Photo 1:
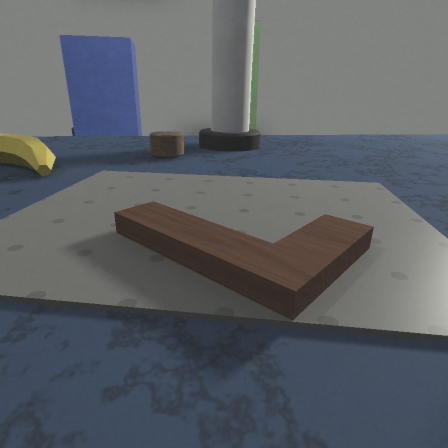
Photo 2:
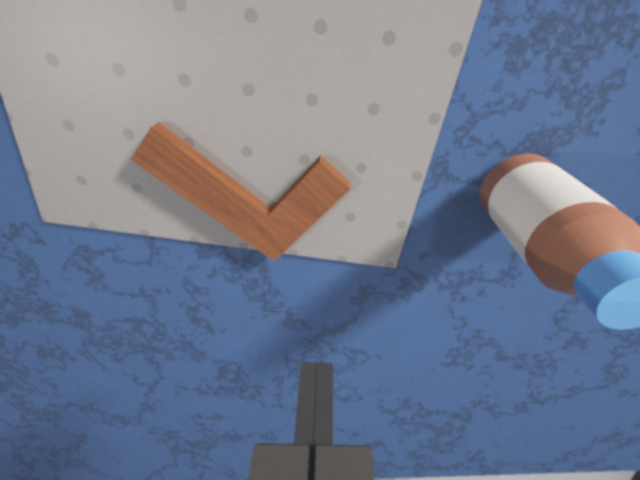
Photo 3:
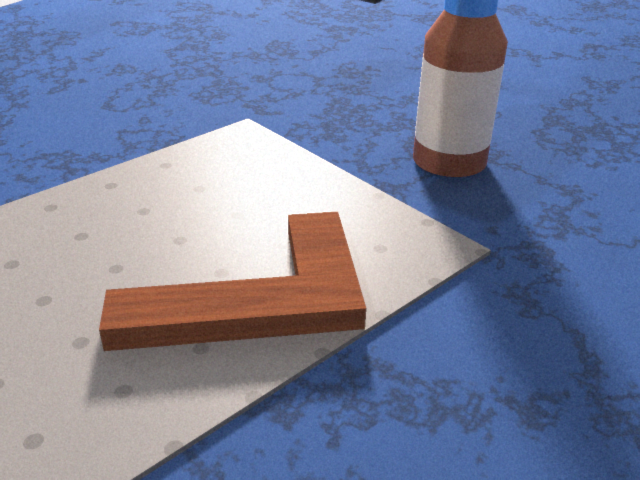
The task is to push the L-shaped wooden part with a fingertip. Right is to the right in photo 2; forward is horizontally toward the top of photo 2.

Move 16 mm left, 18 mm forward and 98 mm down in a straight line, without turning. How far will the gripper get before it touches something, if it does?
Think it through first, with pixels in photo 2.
Path of the gripper's tip: [317, 373] to [296, 209]
Height above the table: 127 mm to 29 mm
Nothing is in the way.
Answer: All the way
